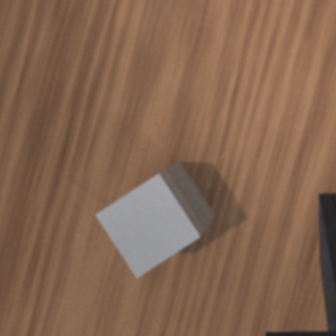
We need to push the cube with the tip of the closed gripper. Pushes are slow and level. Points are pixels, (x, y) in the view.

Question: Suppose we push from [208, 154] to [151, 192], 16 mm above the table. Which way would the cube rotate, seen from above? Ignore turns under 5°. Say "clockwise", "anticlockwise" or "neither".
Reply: anticlockwise
